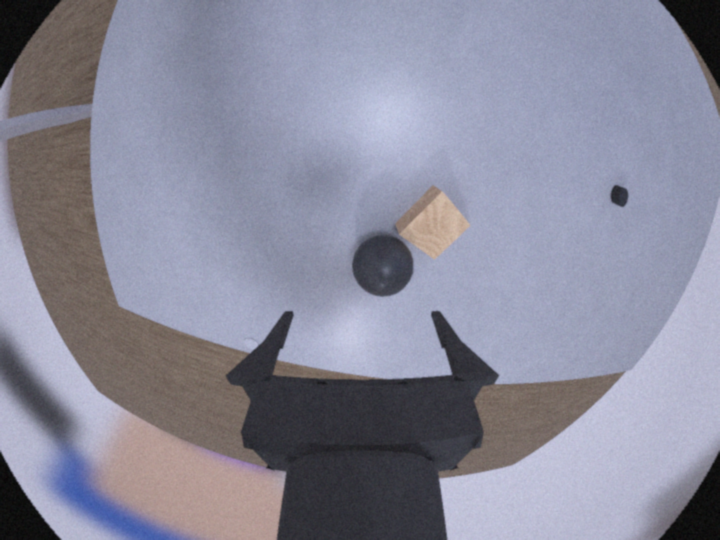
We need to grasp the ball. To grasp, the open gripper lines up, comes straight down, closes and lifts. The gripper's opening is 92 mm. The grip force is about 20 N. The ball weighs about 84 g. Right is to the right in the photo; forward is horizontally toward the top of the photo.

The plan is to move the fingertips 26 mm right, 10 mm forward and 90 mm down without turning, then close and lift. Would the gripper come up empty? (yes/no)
yes

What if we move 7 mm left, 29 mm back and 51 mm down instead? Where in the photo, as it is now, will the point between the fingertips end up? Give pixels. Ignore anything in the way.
(354, 303)

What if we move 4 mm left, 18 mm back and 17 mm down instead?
(356, 317)
